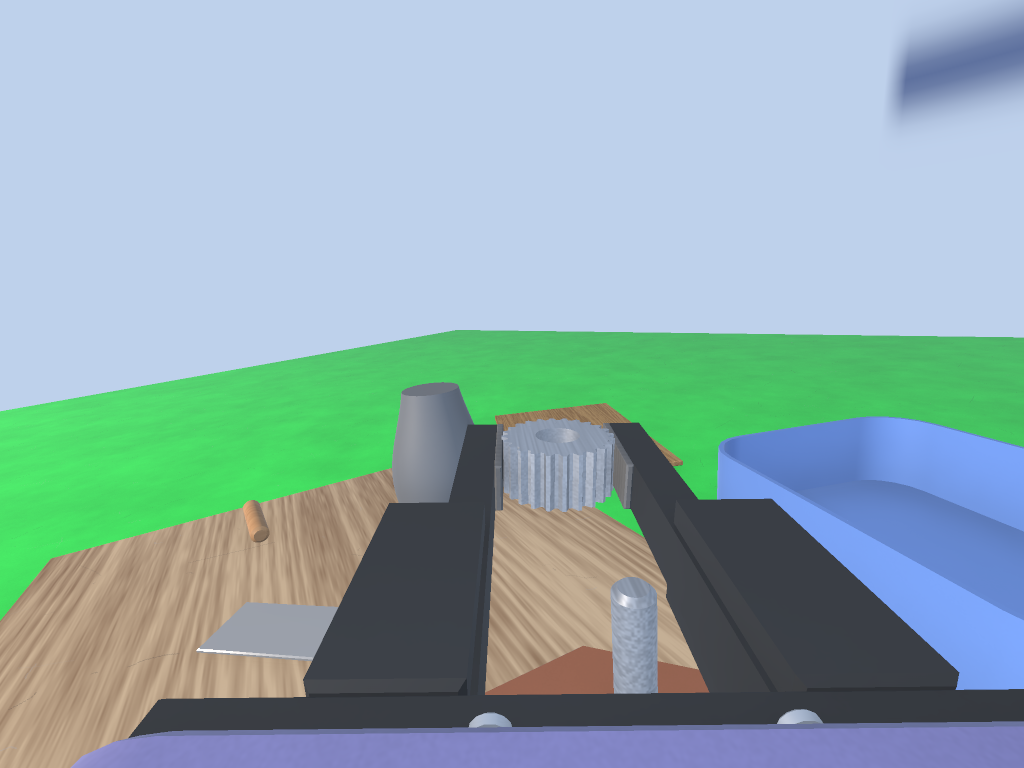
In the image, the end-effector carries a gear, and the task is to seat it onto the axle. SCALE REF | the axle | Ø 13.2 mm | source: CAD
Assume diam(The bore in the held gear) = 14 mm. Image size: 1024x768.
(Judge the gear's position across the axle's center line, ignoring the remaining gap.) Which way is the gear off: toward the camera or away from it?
Away from the camera, 16.8 mm.
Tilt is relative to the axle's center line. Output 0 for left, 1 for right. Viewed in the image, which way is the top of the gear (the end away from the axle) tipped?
1
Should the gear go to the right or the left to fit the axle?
It should go to the right.
